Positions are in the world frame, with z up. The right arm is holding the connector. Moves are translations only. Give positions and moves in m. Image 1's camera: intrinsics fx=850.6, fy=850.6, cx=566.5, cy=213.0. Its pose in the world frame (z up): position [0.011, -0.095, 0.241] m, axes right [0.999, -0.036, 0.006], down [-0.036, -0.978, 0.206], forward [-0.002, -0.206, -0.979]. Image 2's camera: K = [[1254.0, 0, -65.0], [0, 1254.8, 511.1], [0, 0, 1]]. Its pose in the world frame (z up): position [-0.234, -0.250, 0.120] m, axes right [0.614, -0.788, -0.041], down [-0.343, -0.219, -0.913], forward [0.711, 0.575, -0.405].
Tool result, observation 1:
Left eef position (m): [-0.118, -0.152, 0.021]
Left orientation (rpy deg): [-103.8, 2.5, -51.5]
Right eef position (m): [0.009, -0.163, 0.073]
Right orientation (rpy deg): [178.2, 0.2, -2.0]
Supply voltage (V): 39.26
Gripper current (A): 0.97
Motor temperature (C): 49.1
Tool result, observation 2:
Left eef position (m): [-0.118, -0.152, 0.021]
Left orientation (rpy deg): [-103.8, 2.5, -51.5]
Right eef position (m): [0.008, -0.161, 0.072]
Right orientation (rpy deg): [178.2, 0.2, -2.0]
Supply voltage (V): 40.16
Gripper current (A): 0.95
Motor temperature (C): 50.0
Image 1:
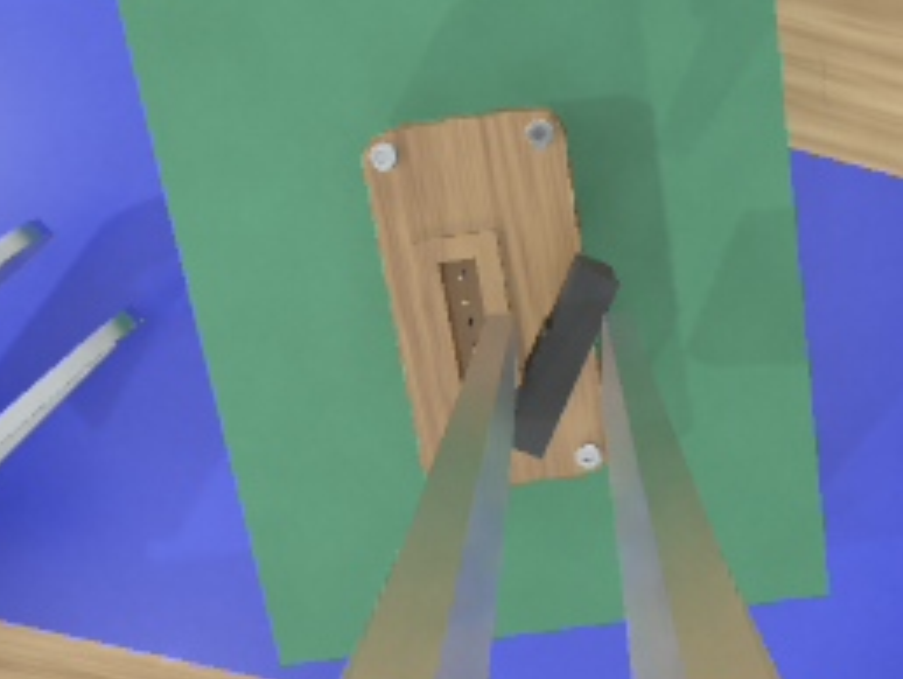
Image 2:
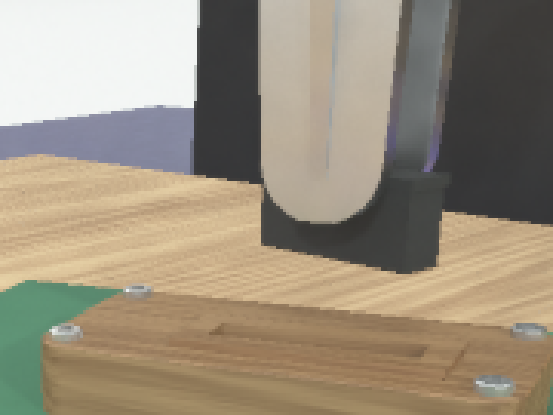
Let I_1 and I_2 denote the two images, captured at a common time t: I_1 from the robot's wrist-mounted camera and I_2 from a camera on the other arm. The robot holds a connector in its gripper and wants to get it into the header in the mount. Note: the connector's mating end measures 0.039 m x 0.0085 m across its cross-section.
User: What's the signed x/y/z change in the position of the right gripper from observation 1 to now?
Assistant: [-0.001, 0.002, -0.001]
